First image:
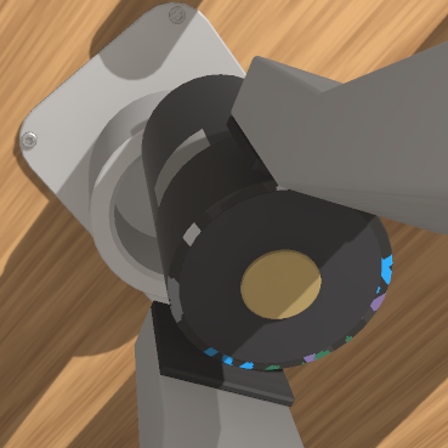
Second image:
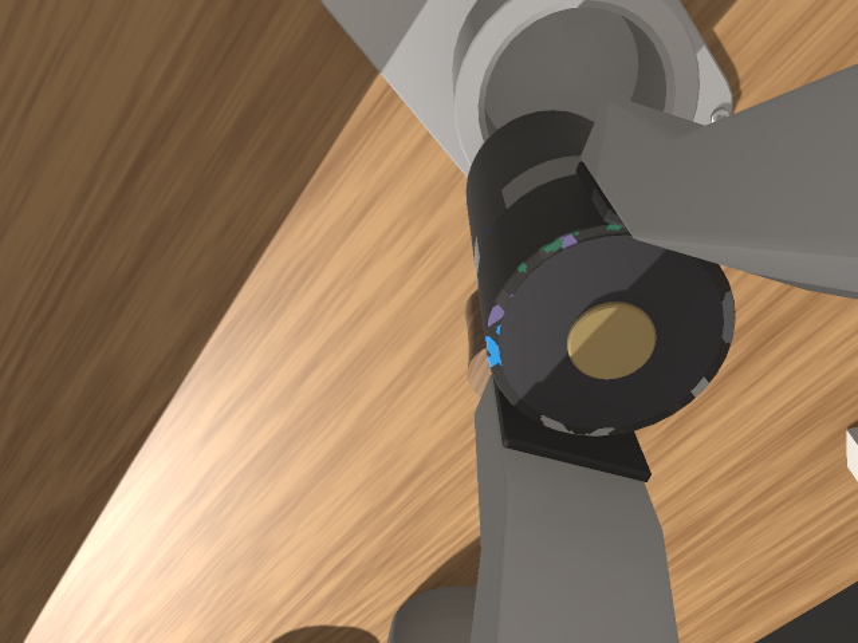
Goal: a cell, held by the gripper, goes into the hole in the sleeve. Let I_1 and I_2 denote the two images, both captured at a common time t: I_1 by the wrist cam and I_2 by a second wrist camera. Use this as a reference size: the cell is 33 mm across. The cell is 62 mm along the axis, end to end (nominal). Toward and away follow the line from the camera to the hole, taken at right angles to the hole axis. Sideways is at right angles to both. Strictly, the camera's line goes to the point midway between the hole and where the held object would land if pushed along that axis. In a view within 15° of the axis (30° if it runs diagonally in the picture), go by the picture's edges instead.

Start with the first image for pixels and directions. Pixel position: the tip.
[213, 146]

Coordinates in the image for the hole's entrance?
[187, 214]

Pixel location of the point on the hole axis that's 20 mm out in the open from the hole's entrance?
[201, 249]

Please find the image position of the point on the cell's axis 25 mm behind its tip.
[233, 188]

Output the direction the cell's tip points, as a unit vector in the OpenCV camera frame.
[0.00, -0.48, 0.88]

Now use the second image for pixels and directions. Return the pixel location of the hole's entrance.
[575, 106]

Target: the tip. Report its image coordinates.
[545, 190]

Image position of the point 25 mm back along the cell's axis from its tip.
[565, 236]

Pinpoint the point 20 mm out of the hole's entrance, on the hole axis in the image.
[594, 137]

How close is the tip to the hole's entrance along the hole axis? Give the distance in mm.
0.9 mm

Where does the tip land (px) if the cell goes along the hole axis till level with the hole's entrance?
[544, 188]

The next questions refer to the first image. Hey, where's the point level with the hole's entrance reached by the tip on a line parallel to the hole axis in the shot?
[212, 145]

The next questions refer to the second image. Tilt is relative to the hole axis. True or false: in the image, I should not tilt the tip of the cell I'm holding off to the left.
True

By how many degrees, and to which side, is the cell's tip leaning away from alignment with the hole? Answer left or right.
2.0 degrees, left

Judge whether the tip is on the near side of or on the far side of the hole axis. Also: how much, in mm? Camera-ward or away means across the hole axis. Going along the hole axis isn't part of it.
Far side, 13.0 mm

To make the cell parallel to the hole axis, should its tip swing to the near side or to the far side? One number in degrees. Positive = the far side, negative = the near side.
-2.1

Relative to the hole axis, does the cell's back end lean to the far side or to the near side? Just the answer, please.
Near side

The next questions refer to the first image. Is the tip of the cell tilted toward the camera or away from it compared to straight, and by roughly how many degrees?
Toward the camera, 2.1°

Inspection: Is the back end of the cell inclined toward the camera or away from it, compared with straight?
The back end is inclined 2.1° away from the camera.
